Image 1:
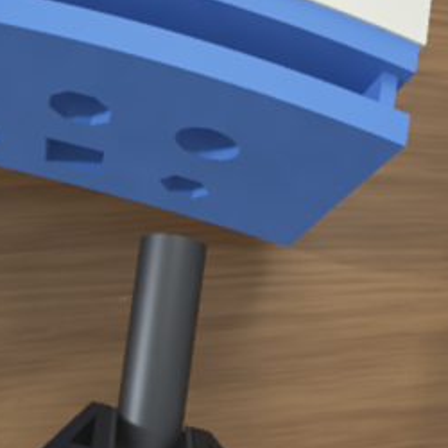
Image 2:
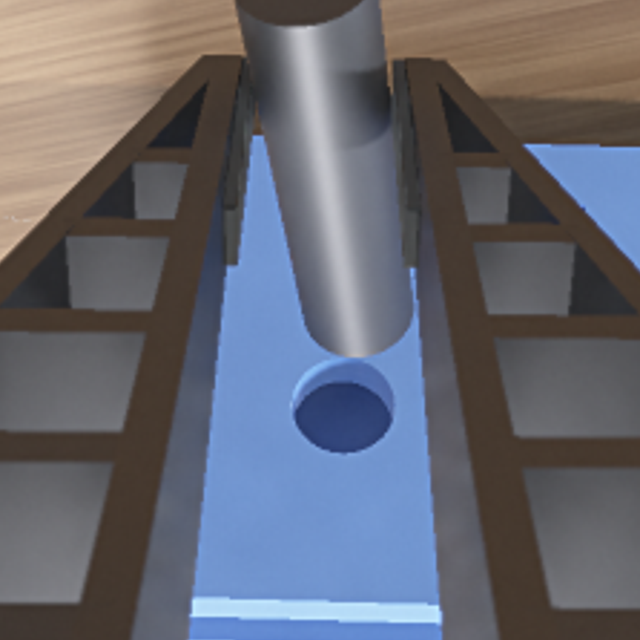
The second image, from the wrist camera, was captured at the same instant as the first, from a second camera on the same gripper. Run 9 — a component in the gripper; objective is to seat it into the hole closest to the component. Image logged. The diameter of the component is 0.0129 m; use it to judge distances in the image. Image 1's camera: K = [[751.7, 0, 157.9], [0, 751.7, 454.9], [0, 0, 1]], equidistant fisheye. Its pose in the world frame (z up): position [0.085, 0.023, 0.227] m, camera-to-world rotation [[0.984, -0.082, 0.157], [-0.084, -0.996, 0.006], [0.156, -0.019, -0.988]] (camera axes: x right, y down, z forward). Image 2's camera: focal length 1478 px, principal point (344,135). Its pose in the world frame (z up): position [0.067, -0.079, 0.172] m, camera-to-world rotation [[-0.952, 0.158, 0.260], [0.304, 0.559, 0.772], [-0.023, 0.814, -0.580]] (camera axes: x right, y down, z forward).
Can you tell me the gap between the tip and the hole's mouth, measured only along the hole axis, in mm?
22.0

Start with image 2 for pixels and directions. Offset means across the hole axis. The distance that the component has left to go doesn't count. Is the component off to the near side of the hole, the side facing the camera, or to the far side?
far

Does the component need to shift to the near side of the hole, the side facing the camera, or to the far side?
near

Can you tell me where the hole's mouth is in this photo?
(343,404)

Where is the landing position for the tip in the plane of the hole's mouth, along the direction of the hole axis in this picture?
(353,393)

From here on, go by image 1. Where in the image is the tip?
(173,243)

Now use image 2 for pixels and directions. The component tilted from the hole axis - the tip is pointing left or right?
Right

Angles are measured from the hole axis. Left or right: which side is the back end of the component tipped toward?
Left

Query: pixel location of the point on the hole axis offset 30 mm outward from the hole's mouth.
(348,286)

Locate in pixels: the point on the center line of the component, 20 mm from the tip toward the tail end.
(340,203)

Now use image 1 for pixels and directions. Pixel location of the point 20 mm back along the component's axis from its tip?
(159,344)

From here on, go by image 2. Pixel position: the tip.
(358,309)

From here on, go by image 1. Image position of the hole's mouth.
(206,144)

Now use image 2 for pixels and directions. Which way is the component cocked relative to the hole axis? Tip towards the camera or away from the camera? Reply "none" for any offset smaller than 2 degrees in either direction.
Towards

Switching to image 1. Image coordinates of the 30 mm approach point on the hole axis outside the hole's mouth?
(171,281)

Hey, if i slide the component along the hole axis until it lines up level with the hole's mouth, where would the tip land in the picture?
(199,145)

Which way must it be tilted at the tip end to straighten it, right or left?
right

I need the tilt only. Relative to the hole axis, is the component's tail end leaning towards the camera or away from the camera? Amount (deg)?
5 degrees away

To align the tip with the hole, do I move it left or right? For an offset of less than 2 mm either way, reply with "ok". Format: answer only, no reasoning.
ok

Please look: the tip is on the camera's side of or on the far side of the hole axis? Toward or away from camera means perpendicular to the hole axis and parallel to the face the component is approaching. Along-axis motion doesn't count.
Far side
